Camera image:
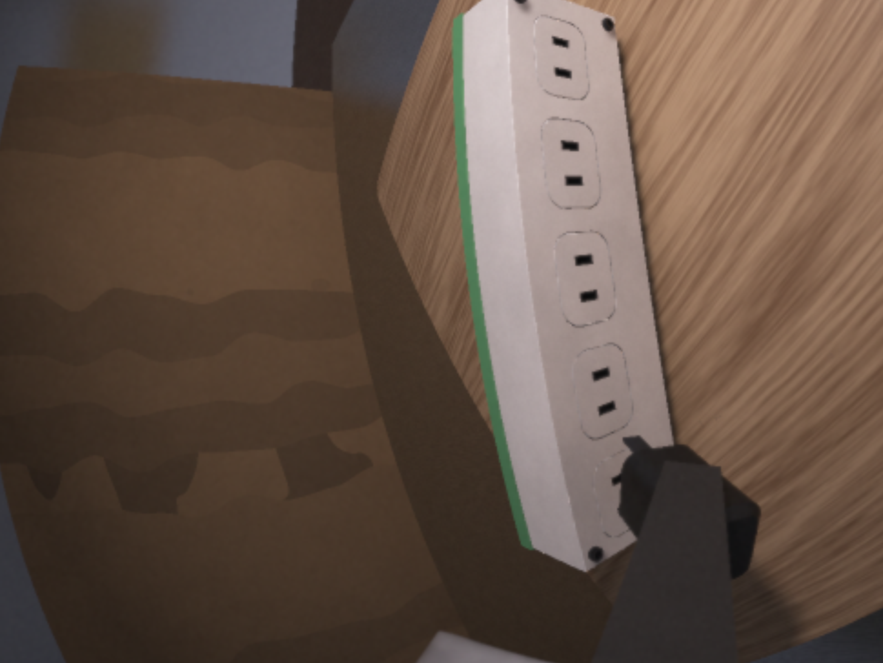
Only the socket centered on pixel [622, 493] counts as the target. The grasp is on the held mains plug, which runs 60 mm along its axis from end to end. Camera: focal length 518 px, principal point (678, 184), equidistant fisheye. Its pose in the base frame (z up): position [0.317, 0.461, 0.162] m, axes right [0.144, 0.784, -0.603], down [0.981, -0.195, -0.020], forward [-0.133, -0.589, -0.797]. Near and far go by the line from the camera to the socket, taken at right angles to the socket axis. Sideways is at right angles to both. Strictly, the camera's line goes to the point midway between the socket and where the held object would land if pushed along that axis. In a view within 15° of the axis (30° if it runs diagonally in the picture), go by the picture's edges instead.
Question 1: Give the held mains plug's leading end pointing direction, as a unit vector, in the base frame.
[-0.21, -0.88, -0.42]
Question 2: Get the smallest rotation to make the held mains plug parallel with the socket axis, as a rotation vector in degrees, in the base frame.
[-25, 0, 12]
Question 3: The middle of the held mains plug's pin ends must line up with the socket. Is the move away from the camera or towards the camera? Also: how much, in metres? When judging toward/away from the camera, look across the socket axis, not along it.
0.012 m away
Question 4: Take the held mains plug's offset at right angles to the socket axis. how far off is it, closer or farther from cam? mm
closer, 12 mm
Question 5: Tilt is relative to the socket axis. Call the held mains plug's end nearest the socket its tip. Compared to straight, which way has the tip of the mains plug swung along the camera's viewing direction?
Away from the camera
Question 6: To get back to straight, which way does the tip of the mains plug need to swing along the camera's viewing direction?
Toward the camera
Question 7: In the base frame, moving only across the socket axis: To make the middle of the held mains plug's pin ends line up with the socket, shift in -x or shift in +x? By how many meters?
0.019 m +x
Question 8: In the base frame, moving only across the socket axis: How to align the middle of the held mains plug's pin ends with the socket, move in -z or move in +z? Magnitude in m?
0.002 m -z
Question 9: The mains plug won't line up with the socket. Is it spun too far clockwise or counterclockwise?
It's spun 6° too far clockwise.
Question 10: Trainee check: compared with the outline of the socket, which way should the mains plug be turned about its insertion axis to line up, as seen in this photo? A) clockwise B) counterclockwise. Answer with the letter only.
B
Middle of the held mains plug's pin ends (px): (629, 453)
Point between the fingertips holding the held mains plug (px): (686, 513)
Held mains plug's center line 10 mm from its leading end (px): (641, 467)
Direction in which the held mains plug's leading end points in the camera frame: [-0.47, -0.02, 0.88]
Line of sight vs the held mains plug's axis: 38 degrees
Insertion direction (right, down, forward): [-0.78, 0.19, 0.59]
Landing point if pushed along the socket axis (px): (609, 449)
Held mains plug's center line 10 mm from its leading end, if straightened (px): (651, 457)
